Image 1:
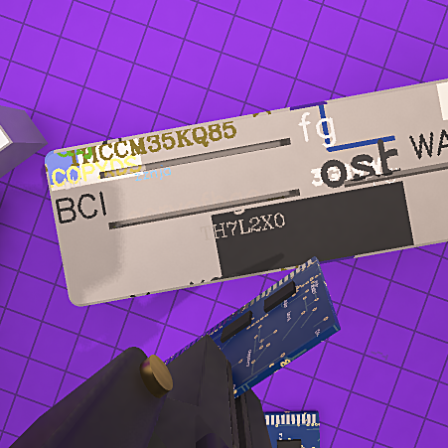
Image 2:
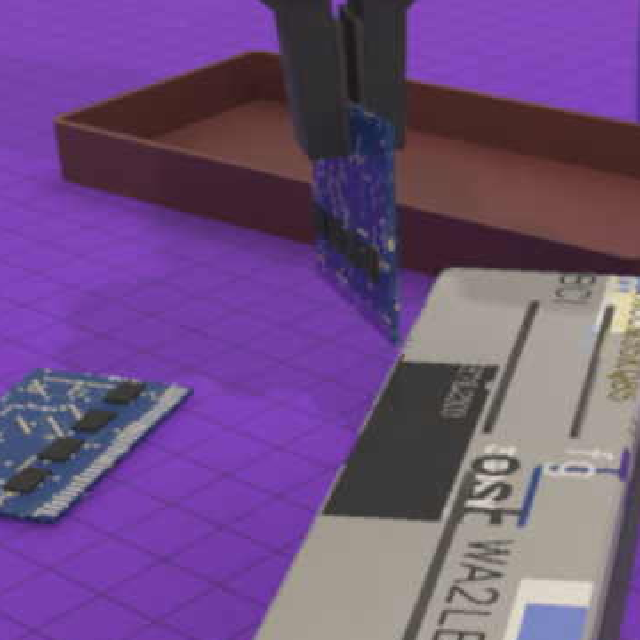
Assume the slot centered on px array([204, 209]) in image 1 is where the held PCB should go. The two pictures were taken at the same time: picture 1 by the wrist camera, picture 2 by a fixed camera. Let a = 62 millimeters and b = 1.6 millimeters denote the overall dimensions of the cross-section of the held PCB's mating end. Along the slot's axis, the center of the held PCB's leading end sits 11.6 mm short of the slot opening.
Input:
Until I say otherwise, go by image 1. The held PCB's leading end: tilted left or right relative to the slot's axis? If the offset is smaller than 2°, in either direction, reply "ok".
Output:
right
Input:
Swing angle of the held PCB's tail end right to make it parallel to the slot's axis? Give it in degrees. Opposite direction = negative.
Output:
10
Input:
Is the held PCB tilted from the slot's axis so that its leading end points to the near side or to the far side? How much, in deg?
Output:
near side, 1°
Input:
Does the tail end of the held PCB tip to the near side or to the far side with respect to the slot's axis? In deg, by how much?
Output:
far side, 1°
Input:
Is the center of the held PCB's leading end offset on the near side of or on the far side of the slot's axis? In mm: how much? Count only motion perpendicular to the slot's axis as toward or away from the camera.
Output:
far side, 30.7 mm
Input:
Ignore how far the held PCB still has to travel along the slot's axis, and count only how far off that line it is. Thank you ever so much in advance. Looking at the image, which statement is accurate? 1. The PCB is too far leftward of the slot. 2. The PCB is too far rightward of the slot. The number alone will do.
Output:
2
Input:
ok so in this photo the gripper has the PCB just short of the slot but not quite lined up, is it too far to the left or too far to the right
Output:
too far to the right
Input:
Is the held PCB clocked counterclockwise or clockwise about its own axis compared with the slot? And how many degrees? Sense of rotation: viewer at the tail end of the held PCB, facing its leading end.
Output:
counterclockwise, 28°
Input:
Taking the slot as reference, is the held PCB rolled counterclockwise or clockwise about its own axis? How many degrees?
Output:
counterclockwise, 28°
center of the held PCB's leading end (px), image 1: (230, 318)
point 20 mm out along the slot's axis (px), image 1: (203, 220)
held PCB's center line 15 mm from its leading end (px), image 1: (223, 344)
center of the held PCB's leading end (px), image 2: (355, 307)
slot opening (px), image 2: (512, 362)
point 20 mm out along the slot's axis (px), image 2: (509, 270)
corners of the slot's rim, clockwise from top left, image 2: (530, 301), (540, 302), (492, 432), (480, 432)
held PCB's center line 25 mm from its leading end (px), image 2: (350, 182)
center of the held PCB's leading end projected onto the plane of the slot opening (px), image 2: (359, 359)
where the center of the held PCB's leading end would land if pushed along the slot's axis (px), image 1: (228, 302)
